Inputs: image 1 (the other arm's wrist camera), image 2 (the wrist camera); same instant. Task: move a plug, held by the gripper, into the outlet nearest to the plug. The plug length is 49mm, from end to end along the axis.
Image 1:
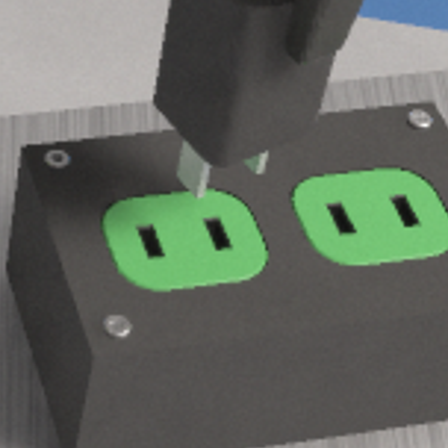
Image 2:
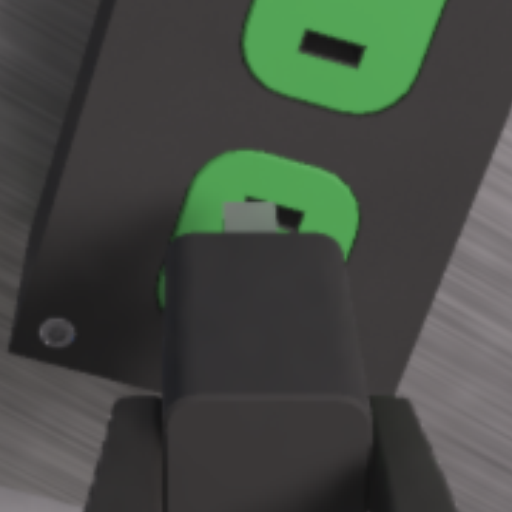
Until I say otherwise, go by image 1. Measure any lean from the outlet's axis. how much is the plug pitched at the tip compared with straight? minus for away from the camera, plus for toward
-2°
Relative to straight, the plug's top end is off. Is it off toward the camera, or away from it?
toward
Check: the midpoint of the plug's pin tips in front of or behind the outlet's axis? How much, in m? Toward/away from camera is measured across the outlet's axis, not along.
behind, 0.0057 m
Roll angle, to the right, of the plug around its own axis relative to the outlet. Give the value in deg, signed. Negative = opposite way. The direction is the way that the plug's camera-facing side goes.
17
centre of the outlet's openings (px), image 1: (184, 237)
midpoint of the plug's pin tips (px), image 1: (219, 175)
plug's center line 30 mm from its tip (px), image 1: (248, 47)
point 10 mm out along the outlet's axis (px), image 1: (193, 198)
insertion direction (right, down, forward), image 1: [-0.06, 0.64, 0.77]
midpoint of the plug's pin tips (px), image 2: (247, 251)
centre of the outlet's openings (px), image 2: (257, 256)
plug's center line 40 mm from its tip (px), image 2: (261, 438)
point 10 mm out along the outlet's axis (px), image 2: (259, 292)
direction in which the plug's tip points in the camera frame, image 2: [0.00, -0.43, 0.90]
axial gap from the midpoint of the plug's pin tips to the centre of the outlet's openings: 0.0114 m
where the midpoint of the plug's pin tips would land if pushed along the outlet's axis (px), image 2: (245, 212)
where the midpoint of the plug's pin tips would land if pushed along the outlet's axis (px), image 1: (208, 220)
